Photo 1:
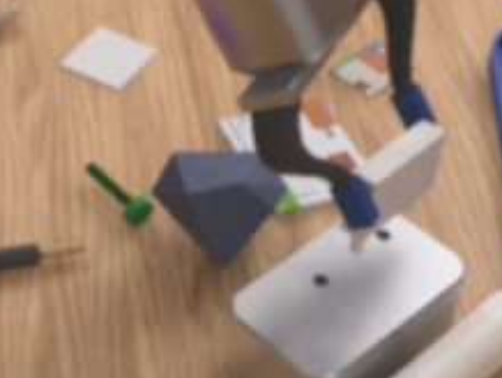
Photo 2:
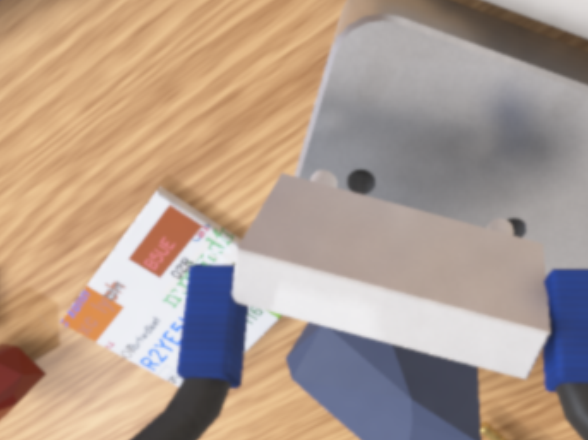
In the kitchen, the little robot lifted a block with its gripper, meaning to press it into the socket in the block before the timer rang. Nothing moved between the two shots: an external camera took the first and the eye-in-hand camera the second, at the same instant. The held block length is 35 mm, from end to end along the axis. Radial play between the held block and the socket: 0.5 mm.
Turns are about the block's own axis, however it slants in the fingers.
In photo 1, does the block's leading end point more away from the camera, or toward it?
away

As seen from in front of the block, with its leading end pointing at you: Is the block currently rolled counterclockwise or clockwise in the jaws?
counterclockwise
